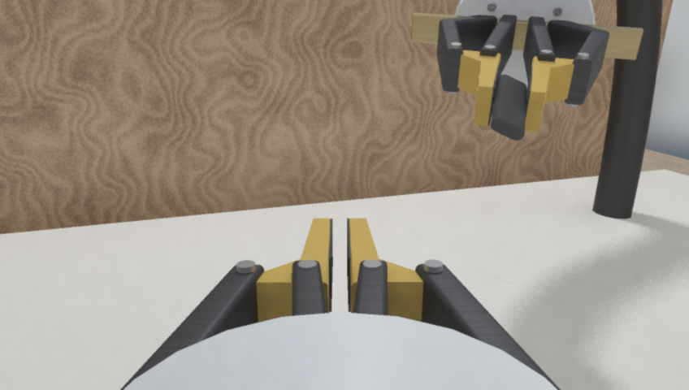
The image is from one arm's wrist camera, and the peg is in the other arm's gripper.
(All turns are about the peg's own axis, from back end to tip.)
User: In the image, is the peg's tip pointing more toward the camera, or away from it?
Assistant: toward
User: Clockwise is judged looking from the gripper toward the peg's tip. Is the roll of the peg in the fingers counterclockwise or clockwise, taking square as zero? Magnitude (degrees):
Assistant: 24° counterclockwise
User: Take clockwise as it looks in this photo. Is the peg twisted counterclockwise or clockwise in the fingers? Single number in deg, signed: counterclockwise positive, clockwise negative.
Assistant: -24
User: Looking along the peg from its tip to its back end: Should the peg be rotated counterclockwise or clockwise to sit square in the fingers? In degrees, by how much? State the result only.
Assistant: 24° counterclockwise
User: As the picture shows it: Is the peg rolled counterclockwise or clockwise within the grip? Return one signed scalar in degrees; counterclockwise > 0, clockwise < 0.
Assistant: -24
